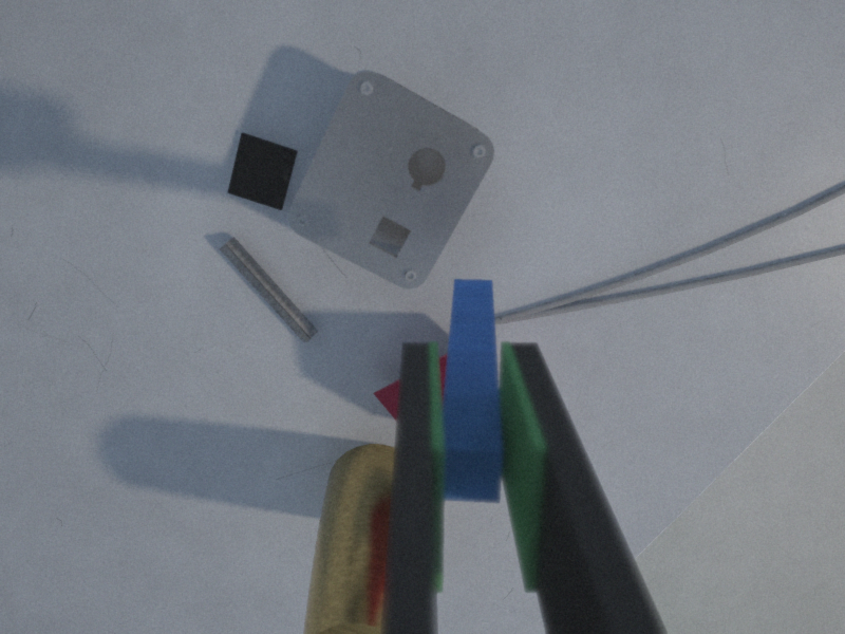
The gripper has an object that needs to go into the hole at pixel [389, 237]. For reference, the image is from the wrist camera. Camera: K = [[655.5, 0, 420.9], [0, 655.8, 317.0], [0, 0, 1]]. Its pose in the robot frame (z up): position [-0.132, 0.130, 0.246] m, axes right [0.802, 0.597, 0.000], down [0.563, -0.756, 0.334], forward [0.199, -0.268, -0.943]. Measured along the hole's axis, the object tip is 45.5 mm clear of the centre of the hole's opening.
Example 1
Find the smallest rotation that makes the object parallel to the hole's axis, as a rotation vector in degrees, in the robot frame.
[-6, 1, 0]
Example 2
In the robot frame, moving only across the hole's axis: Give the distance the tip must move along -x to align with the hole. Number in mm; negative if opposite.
23.6
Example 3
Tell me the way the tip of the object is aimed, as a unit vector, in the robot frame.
[0.02, 0.11, -0.99]
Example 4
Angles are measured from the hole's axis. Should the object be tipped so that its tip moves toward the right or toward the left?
Its tip should move toward the left.
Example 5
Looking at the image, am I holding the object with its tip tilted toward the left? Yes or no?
No
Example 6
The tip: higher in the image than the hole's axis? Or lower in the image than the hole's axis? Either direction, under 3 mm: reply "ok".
Lower
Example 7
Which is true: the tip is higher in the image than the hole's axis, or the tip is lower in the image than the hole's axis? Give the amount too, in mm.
6.5 mm lower
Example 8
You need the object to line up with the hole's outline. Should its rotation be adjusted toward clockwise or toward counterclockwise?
It should be adjusted toward clockwise.
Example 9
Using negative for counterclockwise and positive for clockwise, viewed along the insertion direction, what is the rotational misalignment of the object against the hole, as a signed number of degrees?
-28°
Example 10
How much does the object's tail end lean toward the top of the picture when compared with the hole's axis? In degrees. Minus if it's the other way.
-4
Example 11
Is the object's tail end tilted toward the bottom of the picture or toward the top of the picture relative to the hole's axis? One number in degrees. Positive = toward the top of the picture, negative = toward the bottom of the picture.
-4
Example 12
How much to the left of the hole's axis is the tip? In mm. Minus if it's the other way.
-24.6
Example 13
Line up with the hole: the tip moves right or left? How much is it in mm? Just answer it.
24.6 mm left
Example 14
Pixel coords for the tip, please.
(472, 297)
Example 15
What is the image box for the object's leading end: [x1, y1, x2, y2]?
[453, 279, 492, 314]
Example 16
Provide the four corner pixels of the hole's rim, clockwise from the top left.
(382, 215), (411, 230), (396, 257), (368, 243)
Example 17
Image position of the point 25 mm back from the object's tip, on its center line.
(472, 336)
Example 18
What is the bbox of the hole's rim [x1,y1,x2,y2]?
[368, 215, 411, 257]
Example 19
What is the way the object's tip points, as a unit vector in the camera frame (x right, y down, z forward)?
[0.08, -0.40, 0.91]
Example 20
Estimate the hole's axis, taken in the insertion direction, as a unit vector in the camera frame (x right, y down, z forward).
[0.00, -0.33, 0.94]
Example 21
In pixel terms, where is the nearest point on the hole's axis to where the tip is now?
(382, 273)
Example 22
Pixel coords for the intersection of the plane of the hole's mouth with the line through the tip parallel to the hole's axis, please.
(462, 256)
